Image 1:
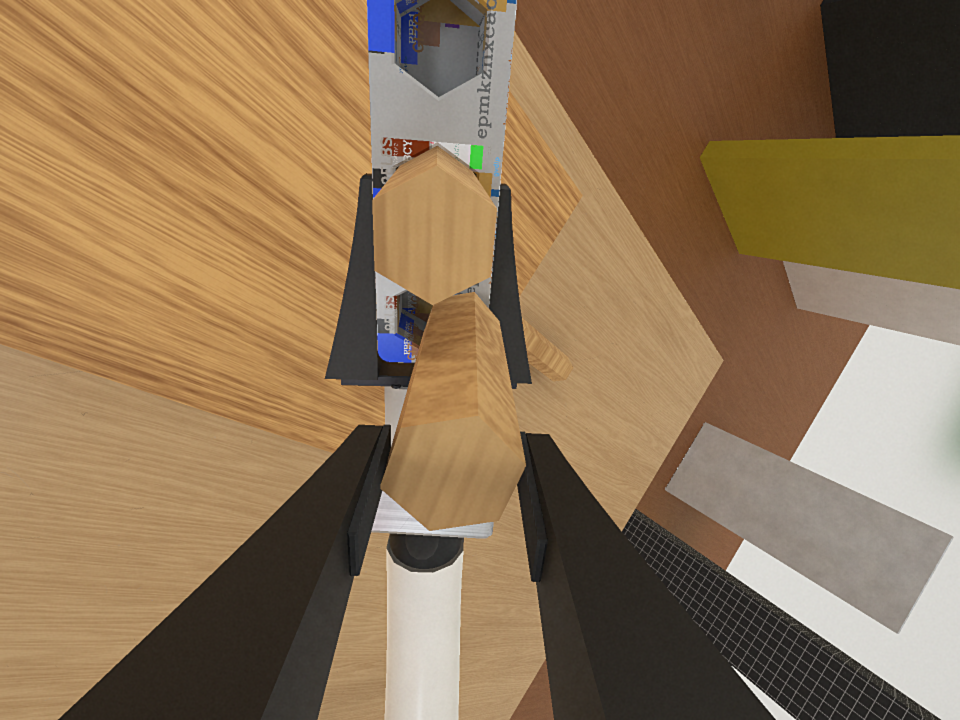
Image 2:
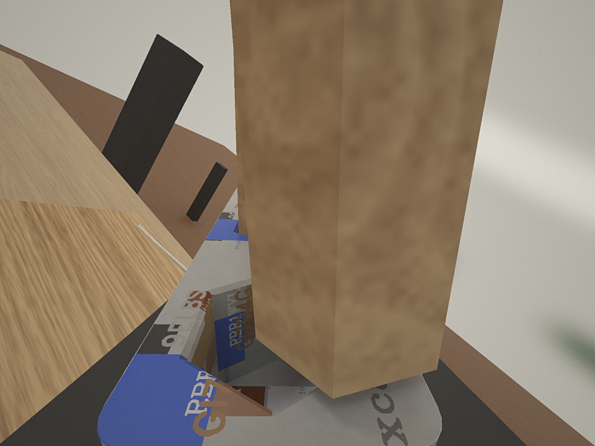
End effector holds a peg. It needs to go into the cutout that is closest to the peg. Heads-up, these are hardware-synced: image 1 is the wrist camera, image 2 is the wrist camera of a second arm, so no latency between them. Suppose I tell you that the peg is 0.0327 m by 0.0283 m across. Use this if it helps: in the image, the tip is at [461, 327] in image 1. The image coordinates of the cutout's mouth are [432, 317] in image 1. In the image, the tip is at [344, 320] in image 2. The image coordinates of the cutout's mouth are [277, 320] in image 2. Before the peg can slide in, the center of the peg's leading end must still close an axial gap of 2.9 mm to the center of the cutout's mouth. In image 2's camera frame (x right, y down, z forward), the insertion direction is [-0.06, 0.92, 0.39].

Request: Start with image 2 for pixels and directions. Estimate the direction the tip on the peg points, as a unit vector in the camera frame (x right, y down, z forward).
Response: [0.01, 0.95, 0.32]
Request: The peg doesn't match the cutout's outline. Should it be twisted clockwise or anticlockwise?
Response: anticlockwise
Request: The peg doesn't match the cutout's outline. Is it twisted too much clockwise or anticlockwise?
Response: clockwise
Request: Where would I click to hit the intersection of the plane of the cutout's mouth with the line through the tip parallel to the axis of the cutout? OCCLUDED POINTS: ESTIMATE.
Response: [342, 332]
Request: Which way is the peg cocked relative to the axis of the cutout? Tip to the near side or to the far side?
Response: Near side
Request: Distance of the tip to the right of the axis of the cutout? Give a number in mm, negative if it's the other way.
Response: +12.6
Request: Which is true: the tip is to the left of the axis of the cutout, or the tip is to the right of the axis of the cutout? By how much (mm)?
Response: Right, 12.6 mm
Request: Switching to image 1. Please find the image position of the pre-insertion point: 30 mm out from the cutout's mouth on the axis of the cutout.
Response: [431, 349]
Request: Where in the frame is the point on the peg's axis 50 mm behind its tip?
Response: [458, 378]
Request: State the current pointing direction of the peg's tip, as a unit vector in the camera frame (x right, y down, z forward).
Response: [-0.03, -0.39, 0.92]
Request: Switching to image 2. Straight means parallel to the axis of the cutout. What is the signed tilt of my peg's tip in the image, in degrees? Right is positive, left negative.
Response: 4.6°
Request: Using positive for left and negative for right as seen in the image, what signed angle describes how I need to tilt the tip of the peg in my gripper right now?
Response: 4.6°
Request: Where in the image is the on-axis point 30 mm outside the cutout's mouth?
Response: [283, 167]
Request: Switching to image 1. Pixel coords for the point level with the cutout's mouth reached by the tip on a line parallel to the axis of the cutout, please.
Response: [460, 324]
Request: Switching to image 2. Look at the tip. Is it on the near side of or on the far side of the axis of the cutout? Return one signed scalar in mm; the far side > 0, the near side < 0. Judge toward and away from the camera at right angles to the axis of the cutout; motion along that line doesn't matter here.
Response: -1.0
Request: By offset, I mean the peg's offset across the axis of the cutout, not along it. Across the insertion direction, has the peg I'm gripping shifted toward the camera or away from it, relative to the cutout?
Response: It has shifted toward the camera.
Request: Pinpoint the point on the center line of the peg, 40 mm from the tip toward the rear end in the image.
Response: [354, 79]
